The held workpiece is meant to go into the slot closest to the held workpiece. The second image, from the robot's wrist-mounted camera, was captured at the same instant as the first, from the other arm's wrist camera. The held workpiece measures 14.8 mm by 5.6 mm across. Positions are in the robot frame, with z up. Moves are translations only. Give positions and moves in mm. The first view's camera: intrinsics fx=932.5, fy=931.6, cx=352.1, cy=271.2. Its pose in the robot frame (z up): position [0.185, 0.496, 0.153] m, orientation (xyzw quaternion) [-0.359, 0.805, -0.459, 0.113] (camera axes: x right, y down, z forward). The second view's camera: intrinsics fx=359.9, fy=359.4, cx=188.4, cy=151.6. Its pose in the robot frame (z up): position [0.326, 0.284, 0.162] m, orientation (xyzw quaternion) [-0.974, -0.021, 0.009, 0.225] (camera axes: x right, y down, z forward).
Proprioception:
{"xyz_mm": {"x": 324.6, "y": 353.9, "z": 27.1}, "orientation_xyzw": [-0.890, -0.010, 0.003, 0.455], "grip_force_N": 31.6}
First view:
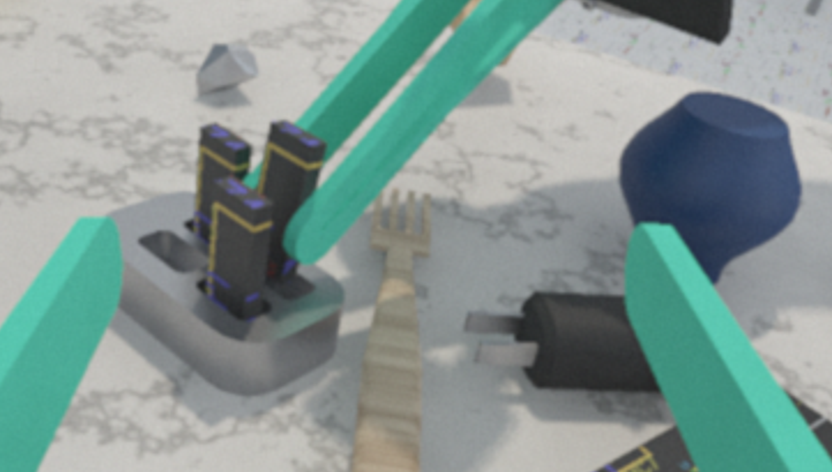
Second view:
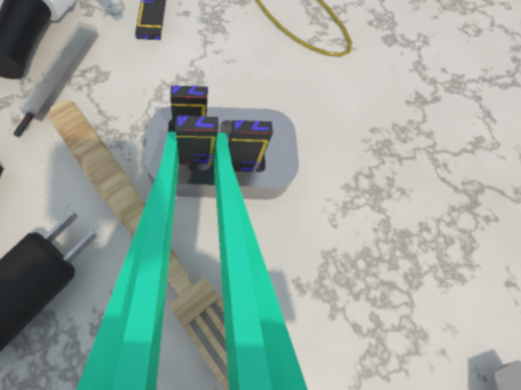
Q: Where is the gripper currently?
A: {"x": 324.6, "y": 353.9, "z": 27.1}
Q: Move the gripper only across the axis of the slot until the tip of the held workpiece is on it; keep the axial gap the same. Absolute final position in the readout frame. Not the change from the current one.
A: {"x": 321.0, "y": 353.9, "z": 27.1}
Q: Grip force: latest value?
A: 31.6 N
